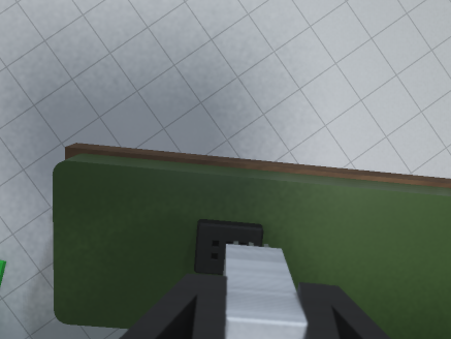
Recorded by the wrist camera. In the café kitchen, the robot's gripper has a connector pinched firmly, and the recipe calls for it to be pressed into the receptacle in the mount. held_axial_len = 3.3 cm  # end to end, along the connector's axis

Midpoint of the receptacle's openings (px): (228, 251)
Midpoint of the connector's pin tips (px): (249, 251)
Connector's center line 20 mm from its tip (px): (256, 298)
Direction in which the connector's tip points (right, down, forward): [-0.04, -0.29, 0.96]
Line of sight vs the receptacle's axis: 18.0°
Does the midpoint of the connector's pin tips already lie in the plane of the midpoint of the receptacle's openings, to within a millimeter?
No
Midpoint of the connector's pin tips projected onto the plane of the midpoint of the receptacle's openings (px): (247, 236)
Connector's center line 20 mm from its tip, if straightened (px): (256, 299)
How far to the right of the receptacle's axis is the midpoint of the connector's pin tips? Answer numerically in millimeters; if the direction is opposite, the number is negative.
3.8
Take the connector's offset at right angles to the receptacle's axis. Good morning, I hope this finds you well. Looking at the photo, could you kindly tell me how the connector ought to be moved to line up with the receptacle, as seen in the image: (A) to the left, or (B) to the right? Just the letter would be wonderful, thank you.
A
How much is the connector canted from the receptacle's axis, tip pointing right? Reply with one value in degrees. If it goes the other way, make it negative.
0.0
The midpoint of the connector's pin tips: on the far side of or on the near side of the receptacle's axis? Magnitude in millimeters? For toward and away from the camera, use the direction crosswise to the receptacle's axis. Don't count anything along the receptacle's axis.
2.7 mm to the near side
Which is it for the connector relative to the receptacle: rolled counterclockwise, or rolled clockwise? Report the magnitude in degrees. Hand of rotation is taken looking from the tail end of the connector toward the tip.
0.0°
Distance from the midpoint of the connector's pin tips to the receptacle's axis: 4.7 mm
